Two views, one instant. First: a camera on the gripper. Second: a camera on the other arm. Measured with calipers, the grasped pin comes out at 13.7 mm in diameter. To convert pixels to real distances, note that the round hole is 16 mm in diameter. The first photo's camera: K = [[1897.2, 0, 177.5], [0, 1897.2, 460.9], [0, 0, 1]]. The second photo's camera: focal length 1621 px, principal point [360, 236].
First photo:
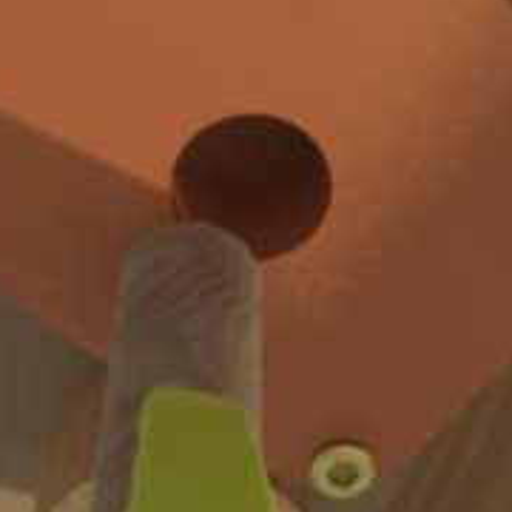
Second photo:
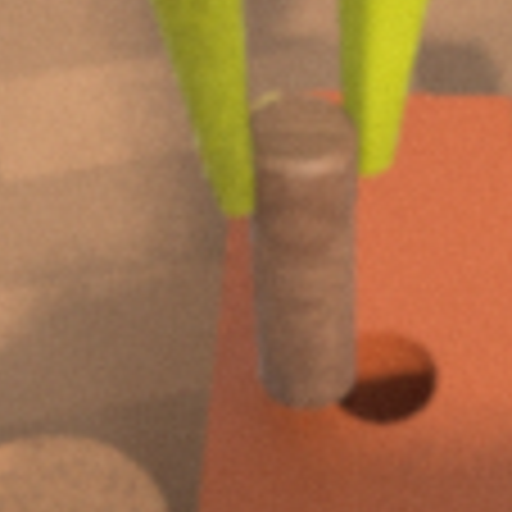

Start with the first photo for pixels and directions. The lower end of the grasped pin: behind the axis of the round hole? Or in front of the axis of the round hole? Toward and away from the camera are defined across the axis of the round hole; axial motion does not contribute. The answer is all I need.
behind
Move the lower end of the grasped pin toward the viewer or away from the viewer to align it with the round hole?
toward
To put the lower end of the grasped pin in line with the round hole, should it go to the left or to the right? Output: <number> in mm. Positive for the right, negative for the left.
+6
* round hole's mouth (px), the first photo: [250, 189]
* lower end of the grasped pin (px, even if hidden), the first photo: [191, 279]
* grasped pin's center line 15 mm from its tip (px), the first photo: [186, 351]
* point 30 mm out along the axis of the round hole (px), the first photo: [262, 344]
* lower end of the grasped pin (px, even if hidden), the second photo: [307, 374]
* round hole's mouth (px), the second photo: [382, 376]
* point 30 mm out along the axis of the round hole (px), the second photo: [385, 248]
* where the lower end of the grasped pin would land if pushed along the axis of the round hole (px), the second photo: [307, 380]
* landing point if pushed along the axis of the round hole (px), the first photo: [190, 272]
